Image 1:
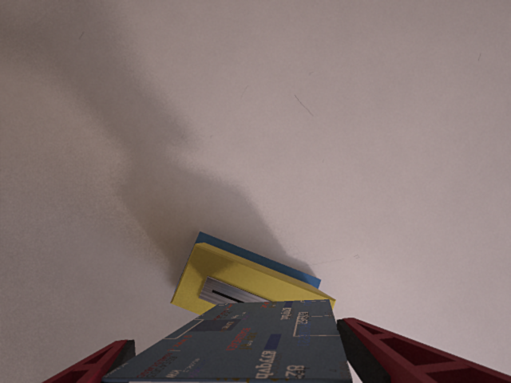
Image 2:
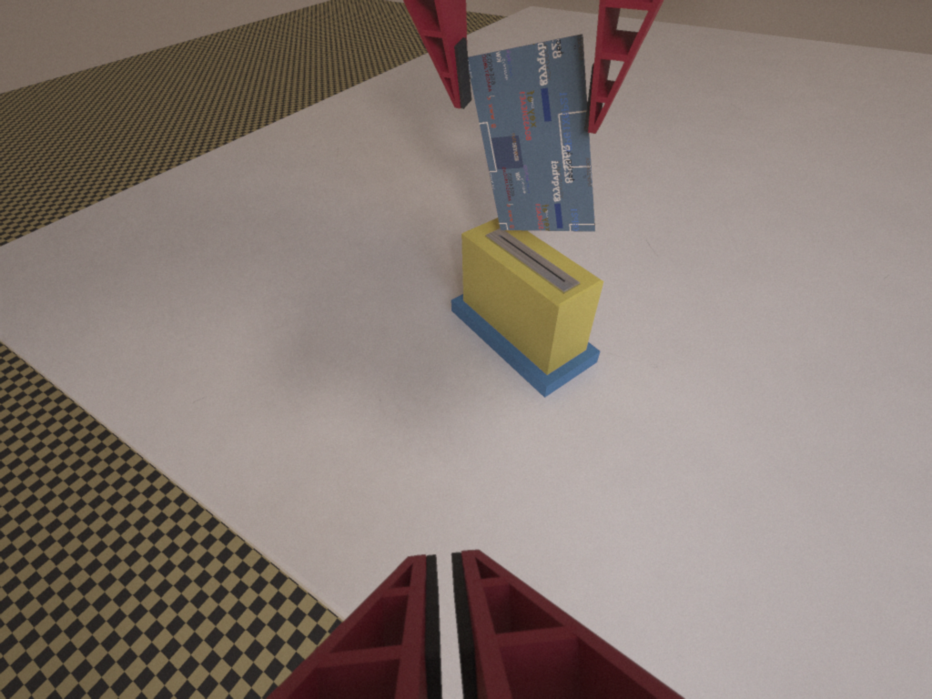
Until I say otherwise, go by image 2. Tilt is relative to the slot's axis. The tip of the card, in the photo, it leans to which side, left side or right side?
right
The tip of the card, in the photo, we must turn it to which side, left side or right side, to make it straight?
left
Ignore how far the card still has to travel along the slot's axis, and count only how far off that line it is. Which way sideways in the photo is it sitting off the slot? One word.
right
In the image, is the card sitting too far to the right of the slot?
Yes
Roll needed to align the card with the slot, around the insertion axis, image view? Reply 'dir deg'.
cw 26
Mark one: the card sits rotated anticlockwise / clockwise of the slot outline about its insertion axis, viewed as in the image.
anticlockwise
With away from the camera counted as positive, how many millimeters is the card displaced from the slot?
4.5 mm
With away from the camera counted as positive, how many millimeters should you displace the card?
-4.5 mm
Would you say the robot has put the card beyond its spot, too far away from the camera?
Yes
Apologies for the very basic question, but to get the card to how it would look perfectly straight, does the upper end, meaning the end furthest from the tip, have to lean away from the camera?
No
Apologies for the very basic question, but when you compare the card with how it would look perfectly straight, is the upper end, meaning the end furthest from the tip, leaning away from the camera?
Yes
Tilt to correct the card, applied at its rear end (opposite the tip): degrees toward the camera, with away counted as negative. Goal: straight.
7°
